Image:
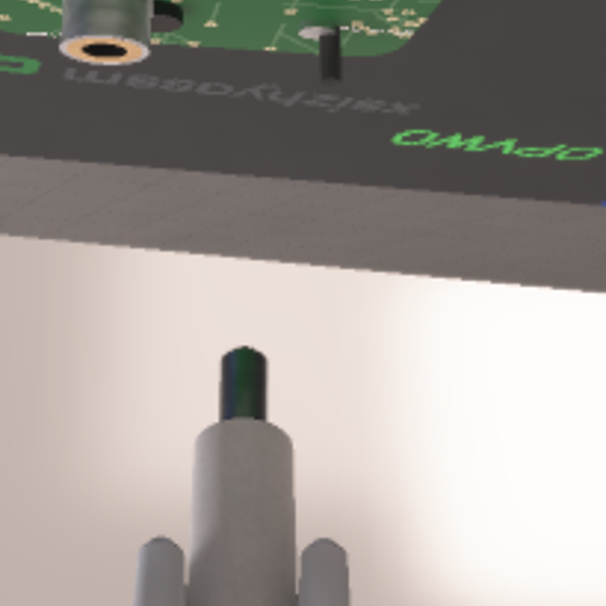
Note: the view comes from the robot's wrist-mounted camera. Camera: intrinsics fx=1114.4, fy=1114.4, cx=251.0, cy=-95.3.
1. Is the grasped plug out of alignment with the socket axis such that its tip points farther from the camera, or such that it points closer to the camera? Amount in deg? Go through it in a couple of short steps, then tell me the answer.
If it were straight, the grasped plug would be seen about 86° from end-on
It's seen about 54° from end-on
Its back end leans 86 - 54 = 32° closer to the camera, so its tip points farther from the camera
So: Farther, 32 degrees
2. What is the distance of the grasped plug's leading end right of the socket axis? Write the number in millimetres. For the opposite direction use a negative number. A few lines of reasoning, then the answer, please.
Tip at (244, 357), socket at (104, 50)
Gap along the axis ≈ 36.7 mm
Pushed straight in, it lands at (249, 48)
Its miss has a component of 144.7 px right
Scale that way ≈ 7.77 px/mm
Offset = 144.7 / 7.77 = 18.6 mm
So: +18.6
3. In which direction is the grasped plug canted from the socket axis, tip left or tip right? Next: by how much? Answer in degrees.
Right, 2 degrees
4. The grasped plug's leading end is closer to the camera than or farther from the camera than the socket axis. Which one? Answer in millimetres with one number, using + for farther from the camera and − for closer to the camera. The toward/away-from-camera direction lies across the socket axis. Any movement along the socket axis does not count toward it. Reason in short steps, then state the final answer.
Tip at (244, 357), socket at (104, 50)
Gap along the axis ≈ 36.7 mm
Pushed straight in, it lands at (249, 48)
Its miss has a component of 7.1 px closer to the camera
Scale that way ≈ 2.52 px/mm
Offset = 7.1 / 2.52 = 2.8 mm
So: -2.8
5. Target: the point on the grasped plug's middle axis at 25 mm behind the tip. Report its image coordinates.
(242, 587)
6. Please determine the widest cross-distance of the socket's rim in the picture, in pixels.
46 px
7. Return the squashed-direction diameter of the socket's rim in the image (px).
15 px
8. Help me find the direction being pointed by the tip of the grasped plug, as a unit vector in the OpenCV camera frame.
[0.00, -0.53, 0.85]
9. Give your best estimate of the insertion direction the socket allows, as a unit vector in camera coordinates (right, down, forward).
[0.02, -0.90, 0.44]
